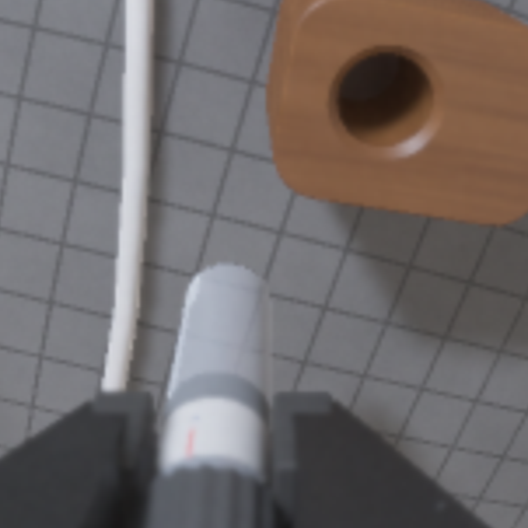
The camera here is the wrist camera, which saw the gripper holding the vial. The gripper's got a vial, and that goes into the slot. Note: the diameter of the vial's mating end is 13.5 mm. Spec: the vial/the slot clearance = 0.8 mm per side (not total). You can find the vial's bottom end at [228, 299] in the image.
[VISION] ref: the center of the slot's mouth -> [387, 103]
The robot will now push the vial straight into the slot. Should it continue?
No. Tilt the vial's tail end 3 degrees farther from the camera, pivoting on its leading end. Move the vial 30.7 mm right and 26.0 mm closer to the camera. Then slide it straight in.
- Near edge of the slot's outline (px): [378, 55]
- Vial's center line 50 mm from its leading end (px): [211, 499]
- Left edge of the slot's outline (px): [338, 113]
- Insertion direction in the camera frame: [-0.04, -0.48, 0.87]
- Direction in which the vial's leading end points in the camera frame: [0.00, -0.45, 0.89]
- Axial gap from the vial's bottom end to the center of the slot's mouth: 2.2 mm
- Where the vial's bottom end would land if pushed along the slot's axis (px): [228, 293]
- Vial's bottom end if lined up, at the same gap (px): [389, 107]
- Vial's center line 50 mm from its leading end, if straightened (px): [228, 511]
